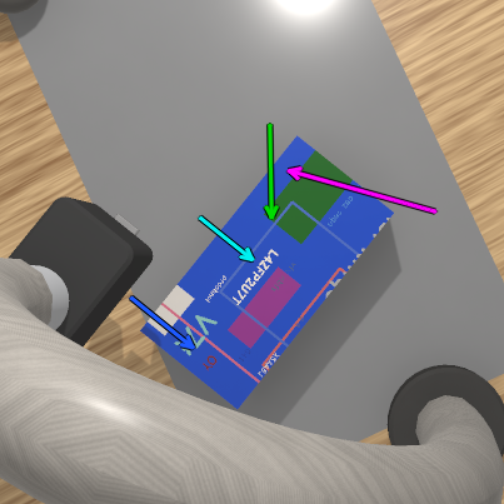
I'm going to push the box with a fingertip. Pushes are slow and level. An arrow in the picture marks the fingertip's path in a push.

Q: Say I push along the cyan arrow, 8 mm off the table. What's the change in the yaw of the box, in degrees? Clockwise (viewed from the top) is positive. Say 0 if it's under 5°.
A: 0

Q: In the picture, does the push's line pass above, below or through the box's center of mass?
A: Through it

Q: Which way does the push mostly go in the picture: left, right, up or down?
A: right

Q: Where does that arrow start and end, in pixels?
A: From (200, 218) to (251, 259)
